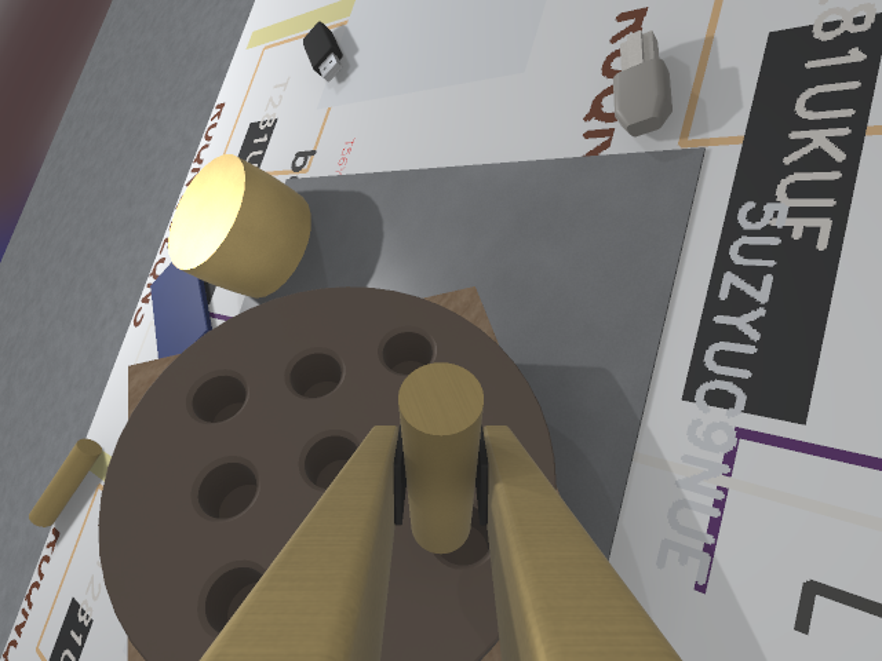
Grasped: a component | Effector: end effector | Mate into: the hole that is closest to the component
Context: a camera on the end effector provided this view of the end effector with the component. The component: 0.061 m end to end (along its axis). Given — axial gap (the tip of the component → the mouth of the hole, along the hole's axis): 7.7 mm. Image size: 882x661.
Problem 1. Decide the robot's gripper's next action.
Swing the component's back end 5 degrees toward the viewer, pivoting on its leading end. Shift the component 5.9 mm to the right. Then slide it straight in.
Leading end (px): (440, 523)
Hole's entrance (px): (462, 532)
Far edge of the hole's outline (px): (463, 502)
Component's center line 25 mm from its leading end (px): (440, 483)
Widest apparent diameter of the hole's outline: 62 px
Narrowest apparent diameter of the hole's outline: 60 px
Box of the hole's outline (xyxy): [432, 502, 492, 564]
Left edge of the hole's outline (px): (432, 530)
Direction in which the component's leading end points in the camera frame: [0.00, 0.63, 0.78]
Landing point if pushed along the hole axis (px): (440, 531)
